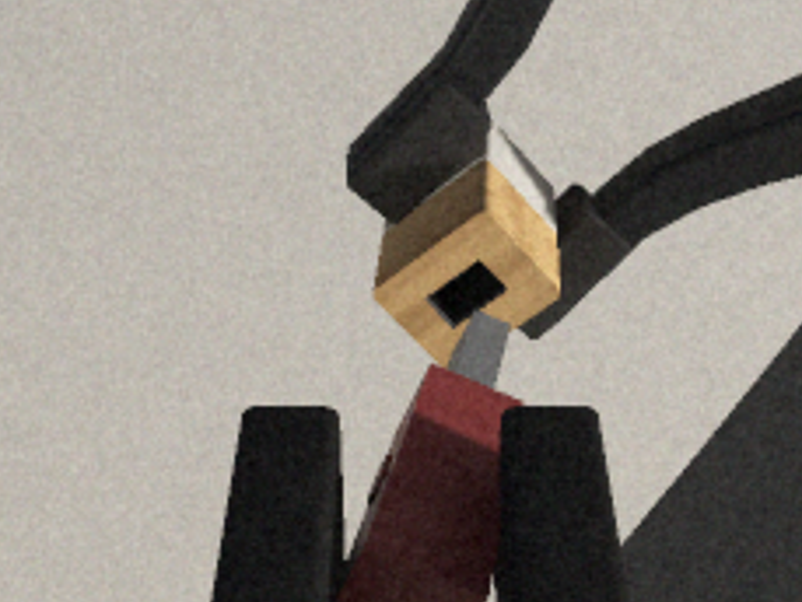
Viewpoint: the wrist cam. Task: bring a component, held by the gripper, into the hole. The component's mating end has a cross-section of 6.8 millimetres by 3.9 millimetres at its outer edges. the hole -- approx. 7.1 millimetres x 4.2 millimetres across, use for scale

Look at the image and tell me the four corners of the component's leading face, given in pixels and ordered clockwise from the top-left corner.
(475, 307), (511, 323), (486, 369), (450, 354)
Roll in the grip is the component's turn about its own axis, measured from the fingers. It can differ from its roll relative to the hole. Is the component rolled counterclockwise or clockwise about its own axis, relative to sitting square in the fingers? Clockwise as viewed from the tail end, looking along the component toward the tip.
clockwise
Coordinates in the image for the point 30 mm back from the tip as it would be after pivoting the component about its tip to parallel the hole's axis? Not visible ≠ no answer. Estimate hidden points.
(473, 530)
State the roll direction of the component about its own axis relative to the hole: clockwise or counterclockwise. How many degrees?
counterclockwise, 28°
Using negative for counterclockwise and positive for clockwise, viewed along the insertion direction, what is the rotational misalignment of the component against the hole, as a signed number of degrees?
-28°
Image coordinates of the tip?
(480, 339)
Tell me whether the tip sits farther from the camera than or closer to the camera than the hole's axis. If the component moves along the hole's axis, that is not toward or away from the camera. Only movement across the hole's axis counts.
closer
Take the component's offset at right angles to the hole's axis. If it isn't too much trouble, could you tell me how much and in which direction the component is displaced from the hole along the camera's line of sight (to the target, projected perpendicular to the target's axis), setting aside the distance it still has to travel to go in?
1.5 mm toward the camera
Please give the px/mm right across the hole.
9.3
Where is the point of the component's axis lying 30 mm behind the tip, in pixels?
(419, 555)
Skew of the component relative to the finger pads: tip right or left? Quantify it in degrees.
right, 12°
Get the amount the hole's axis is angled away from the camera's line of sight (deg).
30°
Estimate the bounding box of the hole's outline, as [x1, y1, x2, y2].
[428, 263, 503, 325]
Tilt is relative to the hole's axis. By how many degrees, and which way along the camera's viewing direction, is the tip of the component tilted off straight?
7° toward the camera
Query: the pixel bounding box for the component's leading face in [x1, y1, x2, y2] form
[450, 307, 511, 369]
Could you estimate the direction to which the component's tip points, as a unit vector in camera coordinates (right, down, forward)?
[0.21, -0.59, 0.78]
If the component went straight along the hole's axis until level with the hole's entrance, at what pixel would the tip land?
(482, 283)
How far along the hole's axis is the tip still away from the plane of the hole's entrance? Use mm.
11.2 mm
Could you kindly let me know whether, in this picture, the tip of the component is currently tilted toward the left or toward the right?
The tip is tilted toward the right.
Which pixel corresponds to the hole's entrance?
(466, 294)
